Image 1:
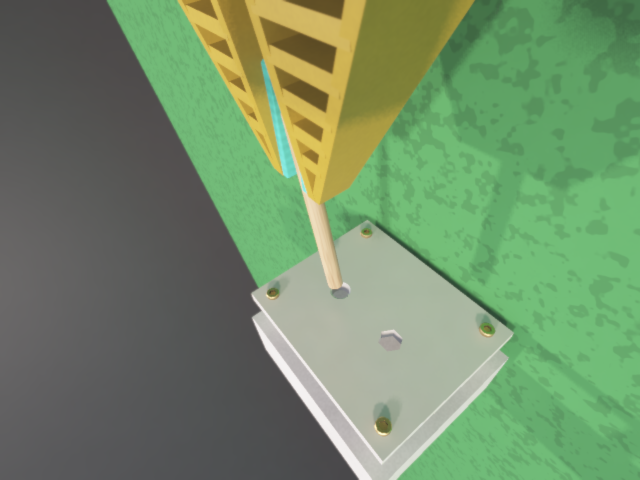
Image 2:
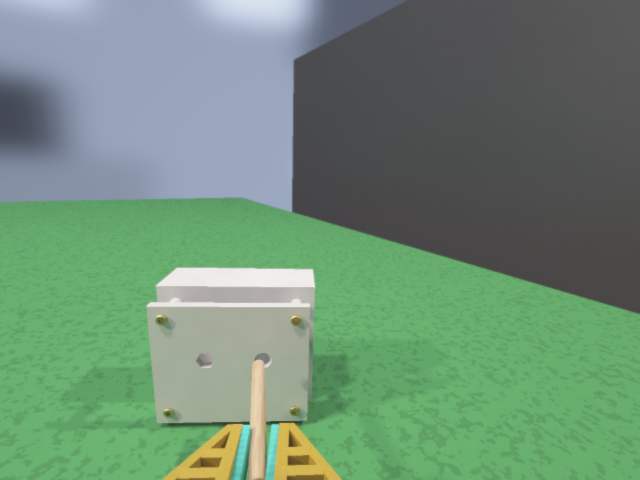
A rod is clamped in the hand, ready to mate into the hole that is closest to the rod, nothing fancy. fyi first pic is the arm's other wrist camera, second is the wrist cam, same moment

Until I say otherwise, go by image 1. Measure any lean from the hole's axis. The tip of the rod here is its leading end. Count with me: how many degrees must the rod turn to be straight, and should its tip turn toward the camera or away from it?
3 degrees, away from the camera.

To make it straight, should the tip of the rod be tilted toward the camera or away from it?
The tip should be tilted 3° away from the camera.

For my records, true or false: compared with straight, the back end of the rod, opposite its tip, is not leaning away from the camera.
False

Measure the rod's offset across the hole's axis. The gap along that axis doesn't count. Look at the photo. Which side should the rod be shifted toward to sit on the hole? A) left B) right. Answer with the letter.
B

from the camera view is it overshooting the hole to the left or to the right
to the left

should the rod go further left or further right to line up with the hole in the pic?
further right

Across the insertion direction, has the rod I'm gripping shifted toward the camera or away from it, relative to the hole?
It has shifted toward the camera.

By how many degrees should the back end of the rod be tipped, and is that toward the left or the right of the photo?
6°, toward the right.

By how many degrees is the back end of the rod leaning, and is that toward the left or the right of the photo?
6°, toward the left.

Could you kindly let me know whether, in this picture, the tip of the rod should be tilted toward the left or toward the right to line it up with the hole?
The tip should be tilted toward the left.
